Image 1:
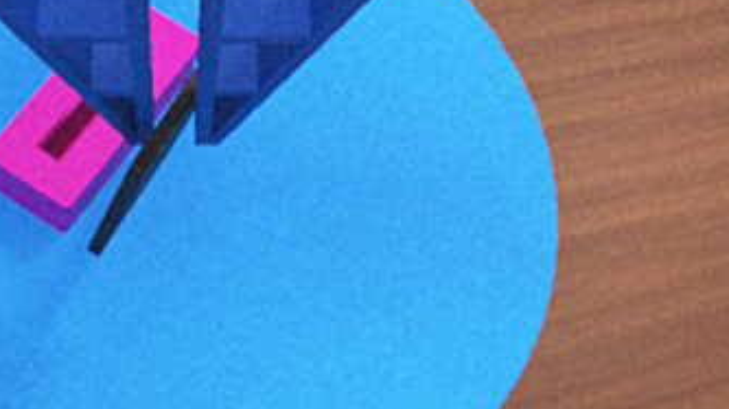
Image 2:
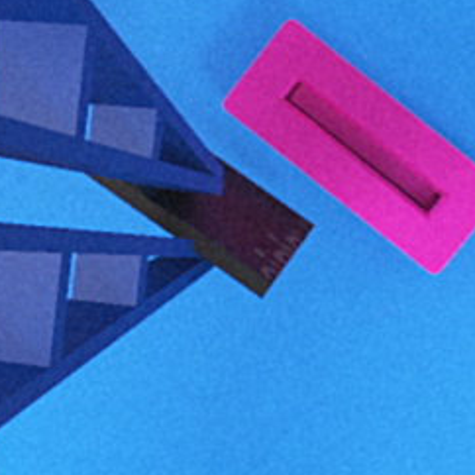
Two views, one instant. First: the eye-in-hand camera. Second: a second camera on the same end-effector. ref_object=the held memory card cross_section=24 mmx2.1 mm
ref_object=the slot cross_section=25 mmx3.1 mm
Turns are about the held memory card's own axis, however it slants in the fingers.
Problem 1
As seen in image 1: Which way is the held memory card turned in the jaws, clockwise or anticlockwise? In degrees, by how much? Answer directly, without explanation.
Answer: Clockwise, 30°

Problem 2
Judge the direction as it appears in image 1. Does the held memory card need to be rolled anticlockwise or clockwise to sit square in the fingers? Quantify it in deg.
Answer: Anticlockwise, 30°

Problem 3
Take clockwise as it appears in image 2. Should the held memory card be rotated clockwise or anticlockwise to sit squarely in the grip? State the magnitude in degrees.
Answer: Anticlockwise, 30°

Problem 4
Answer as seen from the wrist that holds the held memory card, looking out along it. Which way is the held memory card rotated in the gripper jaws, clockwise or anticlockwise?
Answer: Clockwise
